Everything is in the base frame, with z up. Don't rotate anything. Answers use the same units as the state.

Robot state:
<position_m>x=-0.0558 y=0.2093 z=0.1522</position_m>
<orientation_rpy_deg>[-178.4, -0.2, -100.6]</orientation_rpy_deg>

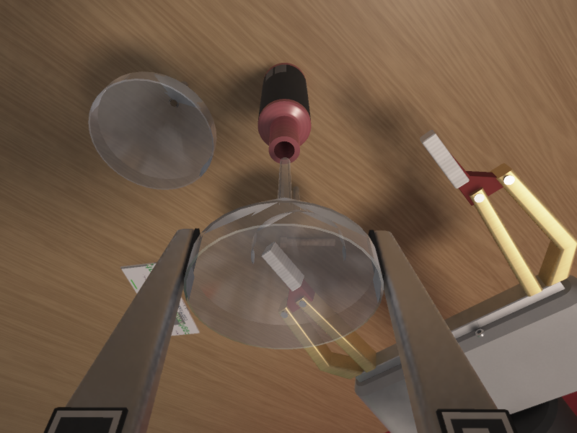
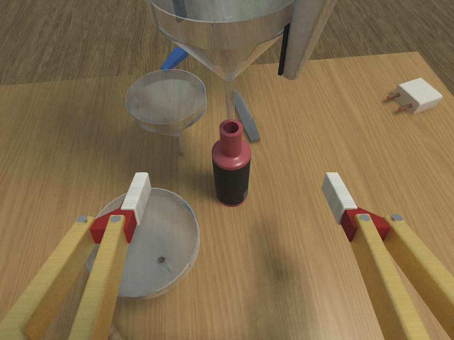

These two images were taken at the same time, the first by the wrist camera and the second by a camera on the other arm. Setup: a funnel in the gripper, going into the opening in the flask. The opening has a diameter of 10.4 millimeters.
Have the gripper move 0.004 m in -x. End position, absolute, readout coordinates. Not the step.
x=-0.0598 y=0.2093 z=0.1522

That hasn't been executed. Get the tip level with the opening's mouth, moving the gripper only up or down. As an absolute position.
x=-0.0558 y=0.2093 z=0.1424
